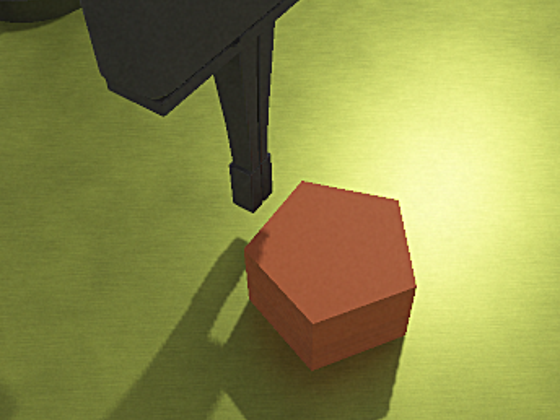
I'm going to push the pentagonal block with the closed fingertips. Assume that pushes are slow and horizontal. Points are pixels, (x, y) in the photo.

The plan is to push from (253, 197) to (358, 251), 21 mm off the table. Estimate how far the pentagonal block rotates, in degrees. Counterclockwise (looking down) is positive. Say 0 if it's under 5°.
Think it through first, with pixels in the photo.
In the photo, it goes mostly right.
The center of mass is at (333, 270).
The push's line passes above the center of mass.
Pushing right, above the center of mass, turns it clockwise.
Answer: -22
